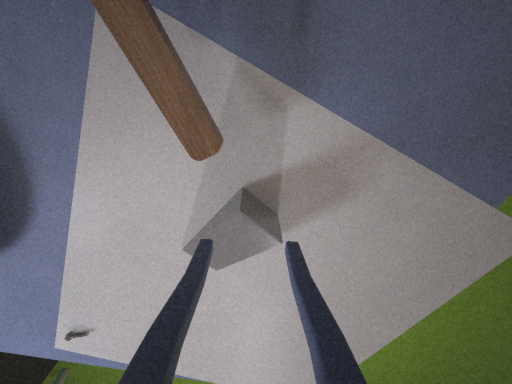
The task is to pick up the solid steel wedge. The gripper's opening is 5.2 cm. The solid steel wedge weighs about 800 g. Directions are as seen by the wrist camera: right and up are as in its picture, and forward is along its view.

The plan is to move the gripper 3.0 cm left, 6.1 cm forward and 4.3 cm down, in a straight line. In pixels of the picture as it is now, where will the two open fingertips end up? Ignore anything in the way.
[195, 271] and [247, 273]

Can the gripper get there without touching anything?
Yes.

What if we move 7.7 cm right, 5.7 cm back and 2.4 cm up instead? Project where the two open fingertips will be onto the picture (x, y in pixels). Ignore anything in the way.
[360, 224] and [475, 227]

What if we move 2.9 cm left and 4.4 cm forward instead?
[191, 233] and [247, 234]

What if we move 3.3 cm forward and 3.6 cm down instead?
[221, 275] and [279, 277]

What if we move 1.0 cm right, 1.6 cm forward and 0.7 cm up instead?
[230, 232] and [295, 233]
